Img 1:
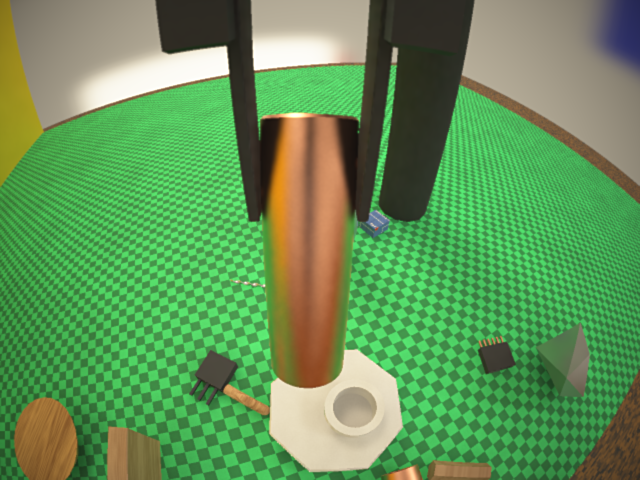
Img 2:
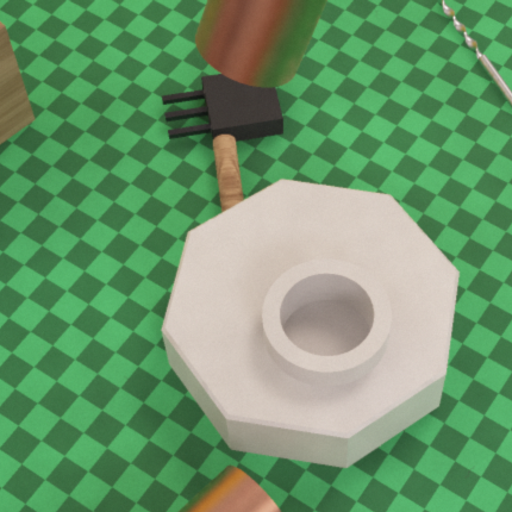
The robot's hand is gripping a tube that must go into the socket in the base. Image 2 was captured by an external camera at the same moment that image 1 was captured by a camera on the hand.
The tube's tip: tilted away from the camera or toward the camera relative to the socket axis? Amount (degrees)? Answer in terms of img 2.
Toward, 13°

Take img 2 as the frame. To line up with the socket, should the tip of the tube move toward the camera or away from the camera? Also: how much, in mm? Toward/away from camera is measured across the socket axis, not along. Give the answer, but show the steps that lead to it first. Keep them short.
Img 2: tip at [246, 52], socket at [327, 313]
Img 1: tip at [307, 362], socket at [355, 406]
Let g be the gap along the axis, d the offset away from img 2's camera, and s the offset to the right in img 2
s ≈ -19.7 mm
In img 2 it looks 63.8 mm out along the axis: 0.49 g + 0.87 d + 0.05 s = 63.8
In img 1 it looks -23.1 mm across the axis (right is positive): -1.0 d + 0.02 s = -23.1
Solving: g = 91.9 mm, d = 22.7 mm
So: Toward, 22.7 mm

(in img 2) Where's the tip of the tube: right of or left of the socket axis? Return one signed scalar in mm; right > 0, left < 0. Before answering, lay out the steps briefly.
Tip at [246, 52], socket at [327, 313]
Gap along the axis ≈ 92.2 mm
Pushed straight in, it lands at [260, 251]
Its miss has a component of 64.5 px left
Scale that way ≈ 3.26 px/mm
Offset = 64.5 / 3.26 = 19.8 mm
So: -19.8
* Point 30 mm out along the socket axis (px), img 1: [362, 394]
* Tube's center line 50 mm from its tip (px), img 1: [308, 232]
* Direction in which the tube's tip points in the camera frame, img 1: [-0.02, 0.94, 0.34]
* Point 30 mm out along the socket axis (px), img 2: [328, 261]
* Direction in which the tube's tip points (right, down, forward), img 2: [-0.36, 0.66, 0.66]
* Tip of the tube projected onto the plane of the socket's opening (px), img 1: [308, 414]

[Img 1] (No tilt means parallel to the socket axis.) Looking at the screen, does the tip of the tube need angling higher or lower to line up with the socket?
Higher
